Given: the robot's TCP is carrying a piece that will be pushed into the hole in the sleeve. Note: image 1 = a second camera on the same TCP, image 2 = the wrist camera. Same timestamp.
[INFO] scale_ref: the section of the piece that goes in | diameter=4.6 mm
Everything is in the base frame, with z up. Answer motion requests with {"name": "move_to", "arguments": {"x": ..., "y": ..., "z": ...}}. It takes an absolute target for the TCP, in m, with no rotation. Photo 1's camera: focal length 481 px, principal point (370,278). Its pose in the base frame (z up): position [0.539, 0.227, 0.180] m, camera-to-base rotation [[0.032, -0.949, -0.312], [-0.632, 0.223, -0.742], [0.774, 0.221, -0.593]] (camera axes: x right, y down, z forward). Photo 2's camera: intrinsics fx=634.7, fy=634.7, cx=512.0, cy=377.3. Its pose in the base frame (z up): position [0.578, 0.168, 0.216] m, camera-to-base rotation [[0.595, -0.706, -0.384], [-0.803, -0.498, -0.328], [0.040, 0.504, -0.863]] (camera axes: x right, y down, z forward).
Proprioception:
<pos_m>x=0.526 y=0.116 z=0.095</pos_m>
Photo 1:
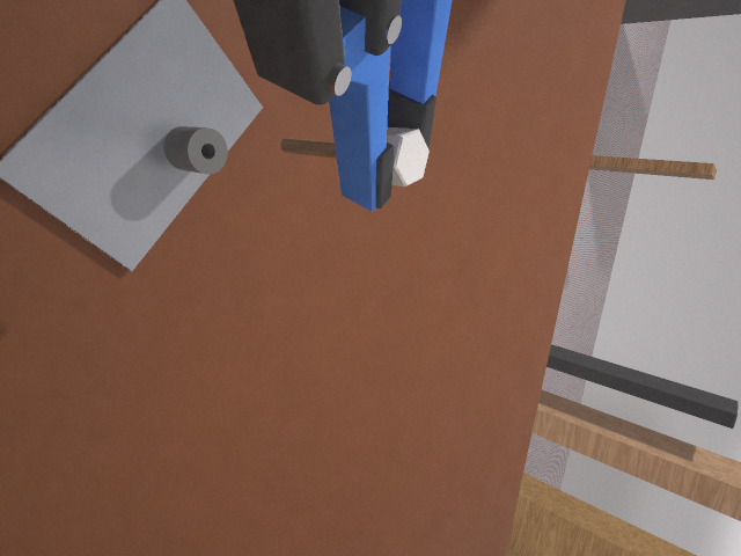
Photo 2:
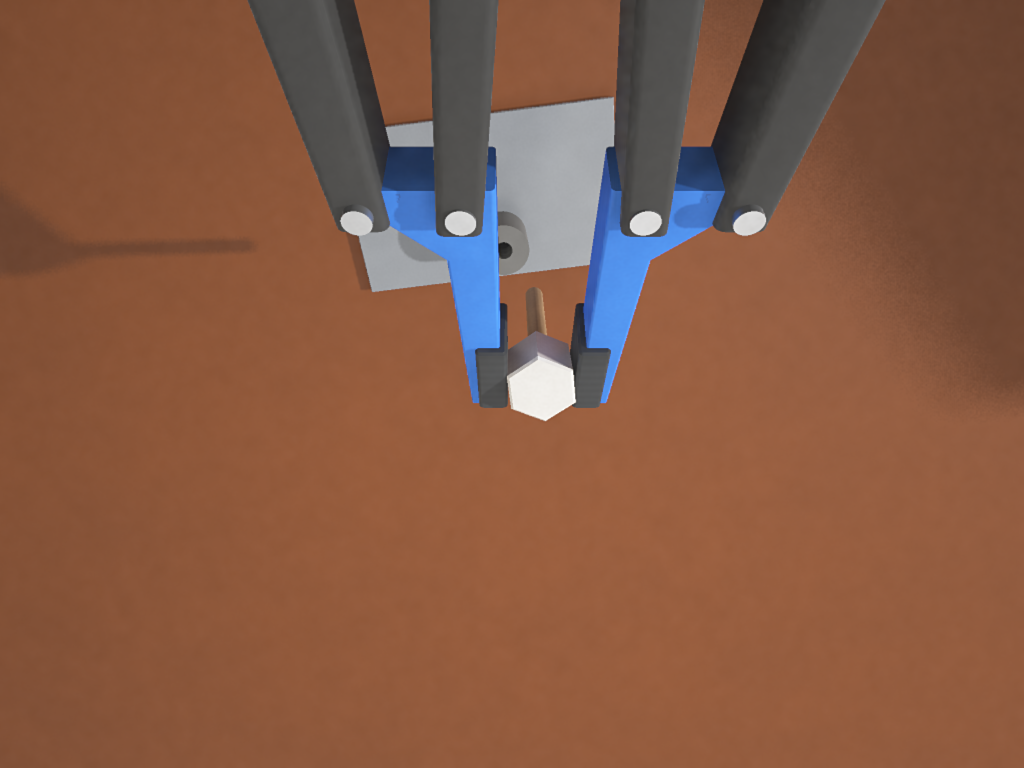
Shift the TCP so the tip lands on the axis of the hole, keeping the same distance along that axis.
{"name": "move_to", "arguments": {"x": 0.522, "y": 0.122, "z": 0.095}}
